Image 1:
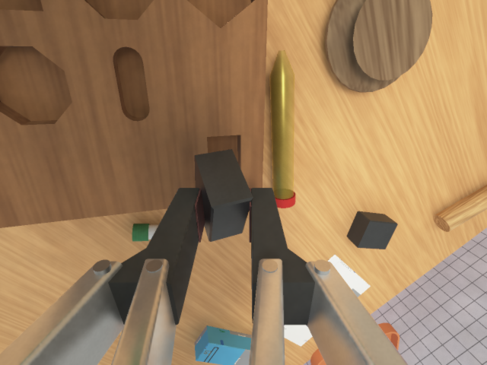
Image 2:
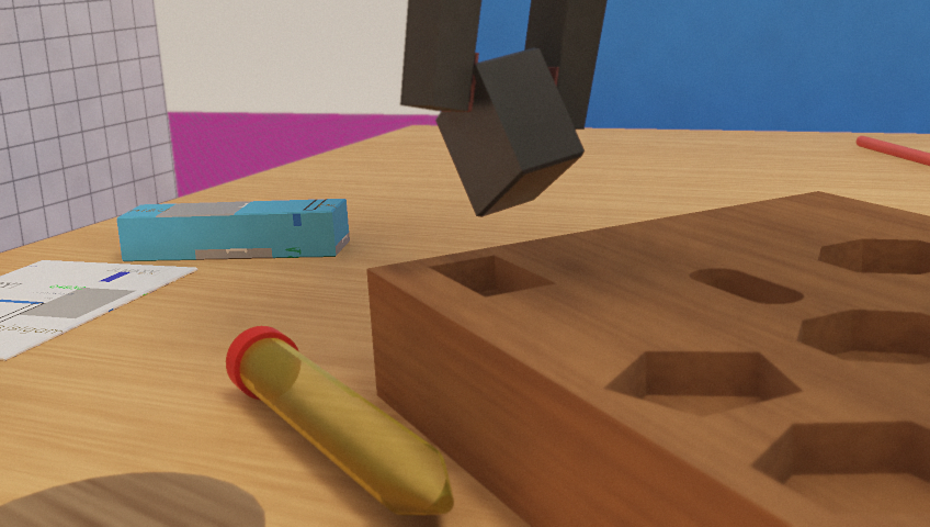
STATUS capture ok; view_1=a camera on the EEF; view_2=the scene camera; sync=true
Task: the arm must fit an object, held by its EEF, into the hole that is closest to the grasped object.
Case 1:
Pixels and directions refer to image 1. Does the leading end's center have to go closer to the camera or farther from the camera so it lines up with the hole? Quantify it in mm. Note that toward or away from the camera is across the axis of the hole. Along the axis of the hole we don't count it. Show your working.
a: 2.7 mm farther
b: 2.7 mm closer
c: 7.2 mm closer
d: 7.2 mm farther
Image 1: leading end at [211, 172], hole at [225, 164]
Image 2: leading end at [529, 187], hole at [490, 274]
Let g be the gap along the axis, d the offset away from image 1's camera, and s the offset to the right in image 1
s ≈ -8.4 mm
In image 1 it looks 1.1 mm out along the axis: 0.38 g + 0.92 d + 0.06 s = 1.1
In image 2 it looks 20.9 mm out along the axis: 0.96 g + 0.19 d - 0.18 s = 20.9
Solving: g = 21.6 mm, d = -7.2 mm
Answer: d

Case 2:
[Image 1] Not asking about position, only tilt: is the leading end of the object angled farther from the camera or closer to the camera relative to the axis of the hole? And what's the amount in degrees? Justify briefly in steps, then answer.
If it were straight, the object would be seen about 23° from end-on
It's seen about 54° from end-on
Its tail end leans 54 - 23 = 31° farther from the camera, so its leading end points closer to the camera
Answer: Closer, 31 degrees

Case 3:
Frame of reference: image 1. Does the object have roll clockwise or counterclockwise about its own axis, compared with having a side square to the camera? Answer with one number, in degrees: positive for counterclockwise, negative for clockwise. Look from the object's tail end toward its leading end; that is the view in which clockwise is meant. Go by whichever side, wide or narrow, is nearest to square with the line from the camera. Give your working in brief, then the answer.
Across its leading end, its midline runs from [196, 175] to [226, 169]
Square to the camera, that would run from [196, 177] to [226, 167]
So it's rolled about 14° clockwise
Answer: -14
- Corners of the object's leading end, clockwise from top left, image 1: [195, 154], [229, 149], [224, 187], [196, 193]
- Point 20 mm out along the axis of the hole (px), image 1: [231, 177]
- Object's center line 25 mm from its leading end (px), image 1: [226, 214]
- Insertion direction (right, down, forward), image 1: [-0.25, -0.39, 0.89]
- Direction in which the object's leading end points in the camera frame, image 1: [-0.35, -0.77, 0.53]
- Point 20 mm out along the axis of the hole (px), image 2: [485, 197]
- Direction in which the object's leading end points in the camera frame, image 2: [0.38, 0.91, -0.16]
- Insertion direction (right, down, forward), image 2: [0.06, 0.97, 0.25]
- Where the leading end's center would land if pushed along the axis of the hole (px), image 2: [533, 271]
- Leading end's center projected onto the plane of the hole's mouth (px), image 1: [207, 158]

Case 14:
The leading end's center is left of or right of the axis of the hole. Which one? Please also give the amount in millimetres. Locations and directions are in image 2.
Right, 11.0 mm

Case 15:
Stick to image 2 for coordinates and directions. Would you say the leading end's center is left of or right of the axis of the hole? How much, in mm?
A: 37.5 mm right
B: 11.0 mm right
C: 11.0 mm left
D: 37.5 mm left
B

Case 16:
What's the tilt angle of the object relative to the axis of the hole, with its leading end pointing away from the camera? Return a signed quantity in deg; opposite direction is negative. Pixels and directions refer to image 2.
-24

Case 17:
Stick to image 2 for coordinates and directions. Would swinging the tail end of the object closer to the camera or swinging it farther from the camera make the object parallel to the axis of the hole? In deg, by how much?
Closer, 24 degrees
